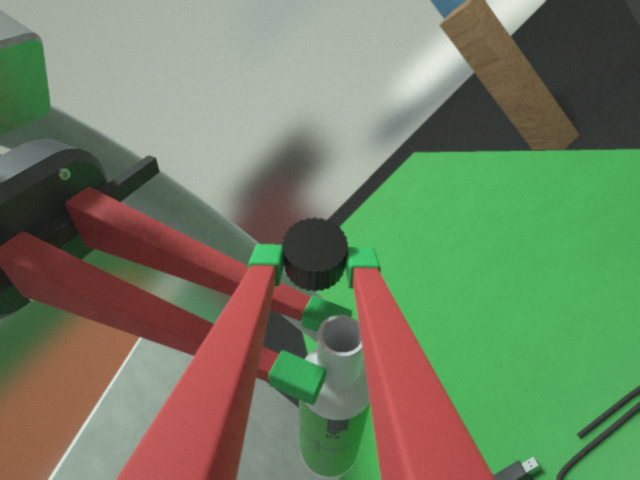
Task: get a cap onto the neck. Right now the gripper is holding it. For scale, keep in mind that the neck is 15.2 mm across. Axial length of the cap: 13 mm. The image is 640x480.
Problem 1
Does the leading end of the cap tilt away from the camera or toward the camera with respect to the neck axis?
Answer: Away
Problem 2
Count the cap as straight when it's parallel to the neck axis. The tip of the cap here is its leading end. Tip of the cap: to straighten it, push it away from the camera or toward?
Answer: Toward
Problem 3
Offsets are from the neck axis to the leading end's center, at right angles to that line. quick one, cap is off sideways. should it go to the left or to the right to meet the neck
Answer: to the right
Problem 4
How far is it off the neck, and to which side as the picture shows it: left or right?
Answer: 10 mm to the left
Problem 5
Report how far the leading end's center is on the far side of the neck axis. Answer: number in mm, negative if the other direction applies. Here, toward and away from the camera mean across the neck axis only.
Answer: 26
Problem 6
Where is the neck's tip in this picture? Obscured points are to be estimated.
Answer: (341, 334)
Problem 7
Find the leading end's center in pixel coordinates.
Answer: (314, 264)
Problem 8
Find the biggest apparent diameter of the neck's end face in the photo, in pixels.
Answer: 49
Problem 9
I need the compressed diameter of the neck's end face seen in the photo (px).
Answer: 42
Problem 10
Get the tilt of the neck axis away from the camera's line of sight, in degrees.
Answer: 33
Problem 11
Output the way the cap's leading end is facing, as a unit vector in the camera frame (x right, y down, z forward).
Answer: [-0.02, 0.58, 0.82]
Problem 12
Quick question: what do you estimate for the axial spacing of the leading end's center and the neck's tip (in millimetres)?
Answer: 3
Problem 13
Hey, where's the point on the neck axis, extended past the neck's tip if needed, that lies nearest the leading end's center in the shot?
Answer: (342, 328)
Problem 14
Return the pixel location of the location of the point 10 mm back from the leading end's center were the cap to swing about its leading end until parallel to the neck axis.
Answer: (315, 244)
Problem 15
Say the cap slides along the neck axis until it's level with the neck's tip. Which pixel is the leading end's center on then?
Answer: (314, 270)
